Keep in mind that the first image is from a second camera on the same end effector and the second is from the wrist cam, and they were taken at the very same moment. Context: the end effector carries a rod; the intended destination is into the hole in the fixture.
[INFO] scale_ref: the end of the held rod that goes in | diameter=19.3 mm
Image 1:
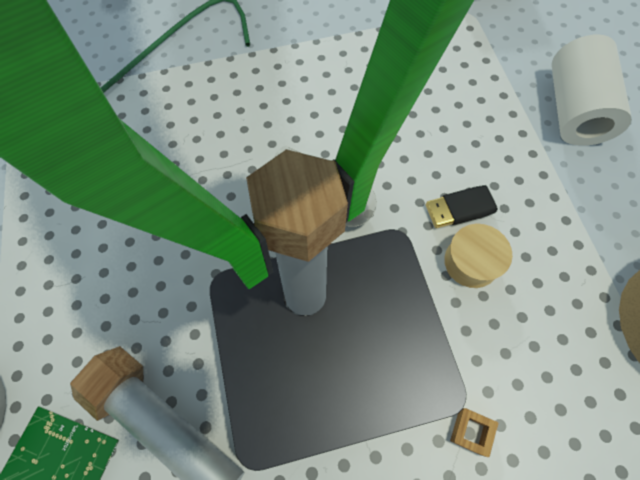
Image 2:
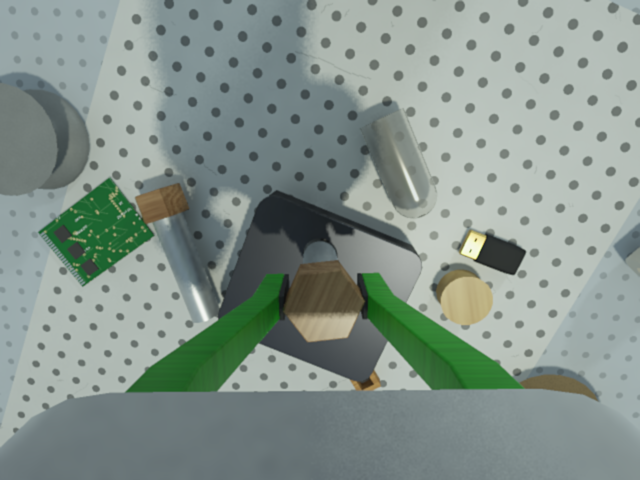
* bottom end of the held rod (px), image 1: [305, 295]
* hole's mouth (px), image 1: [304, 295]
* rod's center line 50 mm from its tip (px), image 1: [301, 247]
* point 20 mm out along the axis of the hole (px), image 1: [301, 282]
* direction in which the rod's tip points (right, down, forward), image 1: [0.00, 0.47, 0.88]
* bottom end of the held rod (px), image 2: [319, 257]
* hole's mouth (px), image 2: [320, 255]
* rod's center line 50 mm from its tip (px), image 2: [321, 280]
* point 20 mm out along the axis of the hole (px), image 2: [317, 264]
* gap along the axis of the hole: 2.0 mm
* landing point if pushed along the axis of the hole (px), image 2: [320, 256]
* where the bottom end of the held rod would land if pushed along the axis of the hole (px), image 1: [305, 296]
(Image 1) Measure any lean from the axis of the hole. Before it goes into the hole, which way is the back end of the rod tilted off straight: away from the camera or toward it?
The back end is tilted 4.9° away from the camera.
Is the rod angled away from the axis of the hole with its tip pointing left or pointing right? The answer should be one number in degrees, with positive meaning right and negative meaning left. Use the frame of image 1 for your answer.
-2.8
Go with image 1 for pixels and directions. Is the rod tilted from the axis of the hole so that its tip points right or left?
left
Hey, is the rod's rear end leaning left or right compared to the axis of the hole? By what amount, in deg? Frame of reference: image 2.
right, 3.6 deg
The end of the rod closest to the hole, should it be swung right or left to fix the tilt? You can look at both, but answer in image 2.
It should be swung right.
